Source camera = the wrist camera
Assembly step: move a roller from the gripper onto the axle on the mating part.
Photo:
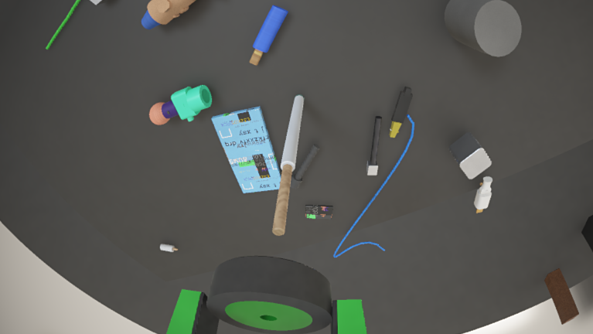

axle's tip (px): x=278, y=232
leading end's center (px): x=271, y=286
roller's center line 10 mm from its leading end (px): x=269, y=309
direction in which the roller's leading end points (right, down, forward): [-0.01, -0.68, 0.73]
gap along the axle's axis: 27.7 mm
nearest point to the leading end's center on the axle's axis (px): x=271, y=286
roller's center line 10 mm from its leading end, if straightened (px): x=269, y=309
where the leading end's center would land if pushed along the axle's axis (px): x=278, y=232
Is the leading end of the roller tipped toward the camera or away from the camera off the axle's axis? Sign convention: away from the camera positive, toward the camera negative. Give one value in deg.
0
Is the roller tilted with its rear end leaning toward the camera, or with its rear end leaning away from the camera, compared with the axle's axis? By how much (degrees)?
0°
